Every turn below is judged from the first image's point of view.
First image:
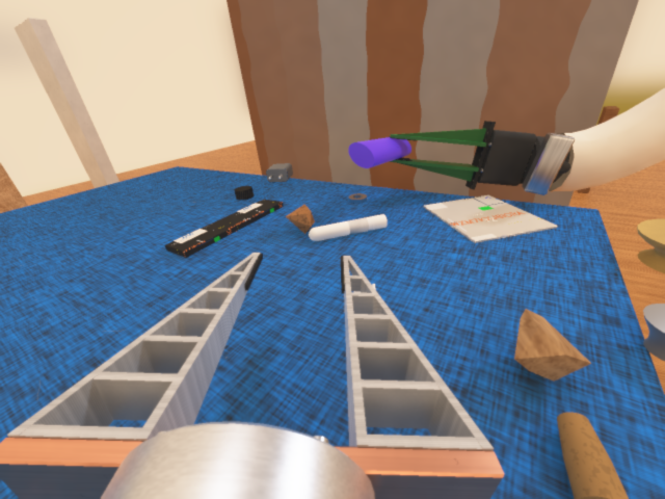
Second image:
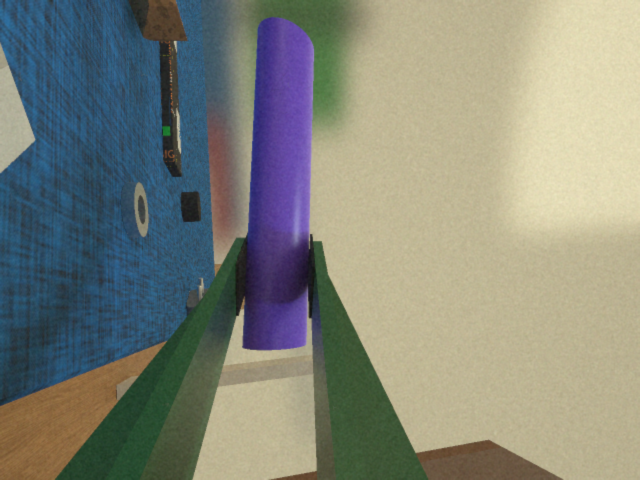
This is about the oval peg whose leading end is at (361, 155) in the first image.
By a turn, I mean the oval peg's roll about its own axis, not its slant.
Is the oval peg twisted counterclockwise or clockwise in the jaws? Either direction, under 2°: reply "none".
Clockwise
